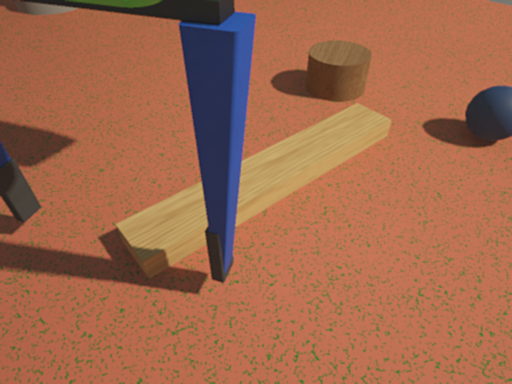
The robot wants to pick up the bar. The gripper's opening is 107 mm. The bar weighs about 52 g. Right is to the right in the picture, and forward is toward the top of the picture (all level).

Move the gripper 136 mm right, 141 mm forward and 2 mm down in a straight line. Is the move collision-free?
Yes
